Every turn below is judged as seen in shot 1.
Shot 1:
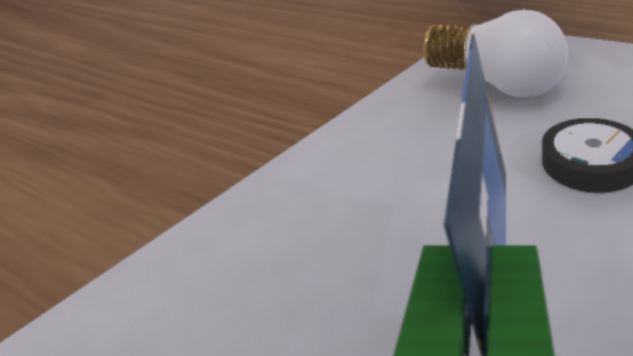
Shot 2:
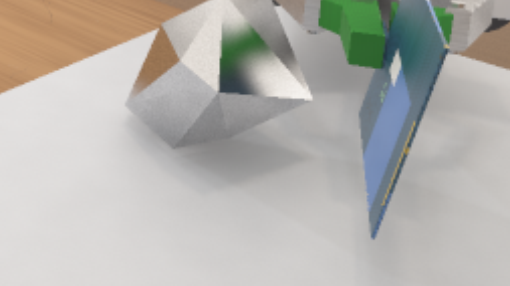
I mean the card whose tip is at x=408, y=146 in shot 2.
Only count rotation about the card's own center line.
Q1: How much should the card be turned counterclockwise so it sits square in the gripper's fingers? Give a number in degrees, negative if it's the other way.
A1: -11
